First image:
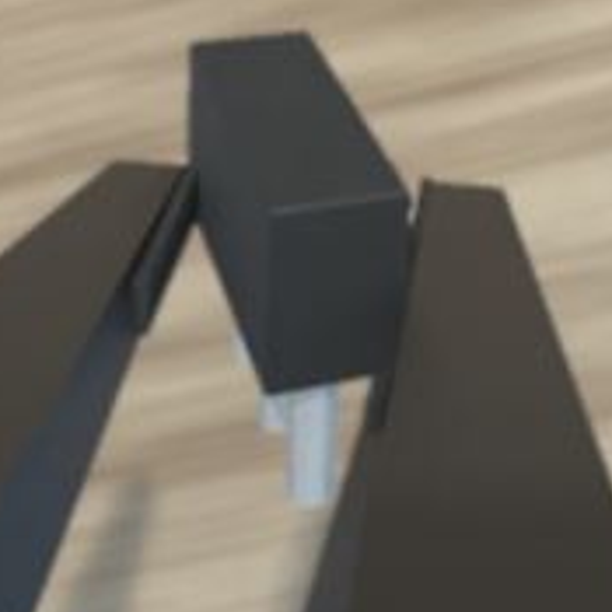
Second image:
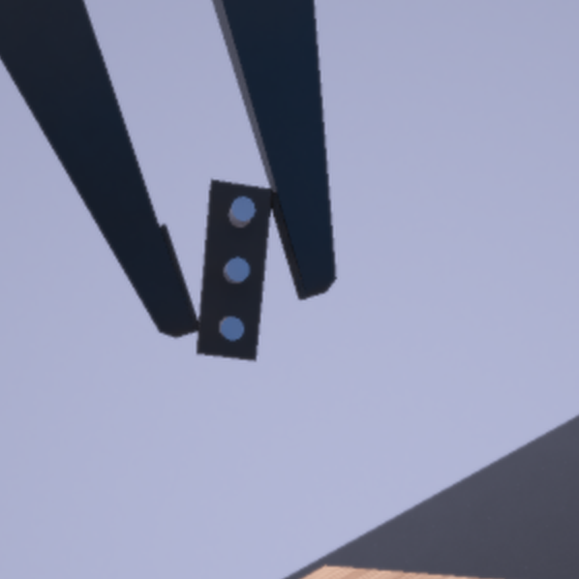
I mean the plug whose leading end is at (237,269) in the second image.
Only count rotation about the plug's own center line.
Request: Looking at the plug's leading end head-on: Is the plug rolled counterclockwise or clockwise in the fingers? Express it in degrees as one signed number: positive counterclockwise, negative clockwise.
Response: -24
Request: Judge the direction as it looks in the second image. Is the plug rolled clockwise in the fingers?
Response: Yes
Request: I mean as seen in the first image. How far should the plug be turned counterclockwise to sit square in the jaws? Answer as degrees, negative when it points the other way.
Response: -24
